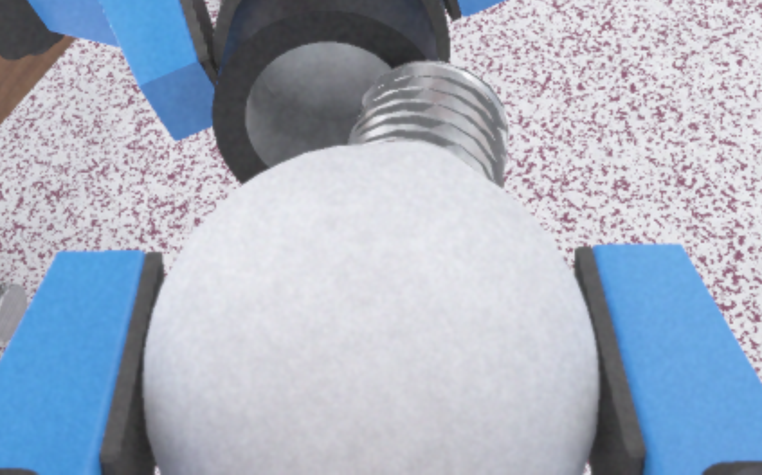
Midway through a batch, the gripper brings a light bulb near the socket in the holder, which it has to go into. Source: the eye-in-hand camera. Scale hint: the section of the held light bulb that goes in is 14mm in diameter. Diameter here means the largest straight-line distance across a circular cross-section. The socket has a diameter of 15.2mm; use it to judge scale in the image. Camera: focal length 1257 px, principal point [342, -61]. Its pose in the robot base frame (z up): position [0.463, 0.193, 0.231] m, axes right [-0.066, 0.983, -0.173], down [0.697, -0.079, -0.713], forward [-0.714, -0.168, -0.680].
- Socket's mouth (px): [328, 118]
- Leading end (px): [434, 124]
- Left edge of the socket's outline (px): [245, 121]
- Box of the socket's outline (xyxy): [245, 42, 410, 190]
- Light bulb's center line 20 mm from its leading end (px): [398, 262]
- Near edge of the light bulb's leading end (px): [432, 58]
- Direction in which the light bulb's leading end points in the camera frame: [0.20, -0.39, 0.90]
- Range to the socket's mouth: 11.6 cm
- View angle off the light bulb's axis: 33°
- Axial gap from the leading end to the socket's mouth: 1 mm
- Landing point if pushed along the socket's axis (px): [433, 116]
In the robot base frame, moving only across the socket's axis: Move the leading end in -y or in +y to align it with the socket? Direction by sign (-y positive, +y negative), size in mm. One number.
9
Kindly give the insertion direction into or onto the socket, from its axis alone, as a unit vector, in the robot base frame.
[-0.91, -0.12, -0.40]
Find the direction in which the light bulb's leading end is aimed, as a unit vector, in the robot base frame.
[-0.93, 0.08, -0.36]
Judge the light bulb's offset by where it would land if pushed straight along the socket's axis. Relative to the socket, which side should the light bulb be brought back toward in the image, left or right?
Left
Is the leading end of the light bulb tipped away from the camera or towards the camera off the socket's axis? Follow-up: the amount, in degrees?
4° towards
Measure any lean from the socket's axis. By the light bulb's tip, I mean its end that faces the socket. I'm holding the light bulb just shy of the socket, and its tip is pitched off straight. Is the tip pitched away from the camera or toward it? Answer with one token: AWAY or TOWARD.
TOWARD
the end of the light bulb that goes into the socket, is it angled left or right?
right
